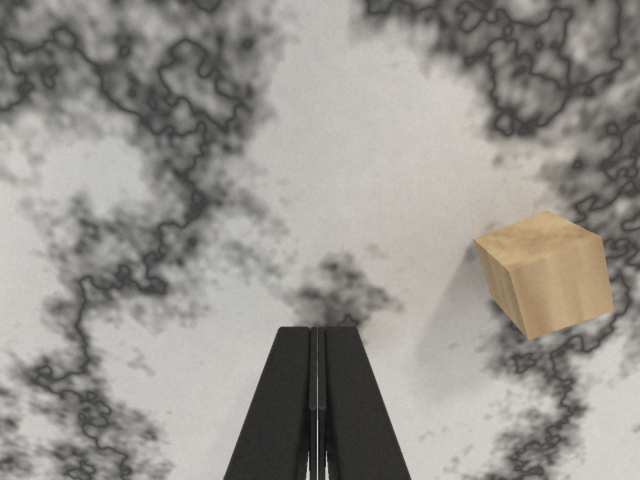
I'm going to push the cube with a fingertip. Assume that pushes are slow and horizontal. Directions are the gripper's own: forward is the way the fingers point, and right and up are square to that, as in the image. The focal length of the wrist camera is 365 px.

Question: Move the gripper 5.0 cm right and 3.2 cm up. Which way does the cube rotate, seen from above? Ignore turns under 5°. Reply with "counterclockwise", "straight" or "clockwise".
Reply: clockwise

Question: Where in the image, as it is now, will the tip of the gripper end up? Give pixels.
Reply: (510, 262)

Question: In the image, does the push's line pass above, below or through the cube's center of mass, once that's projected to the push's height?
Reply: Above it

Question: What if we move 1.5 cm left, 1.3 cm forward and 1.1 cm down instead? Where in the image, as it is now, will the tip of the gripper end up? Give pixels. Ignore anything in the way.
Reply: (271, 361)
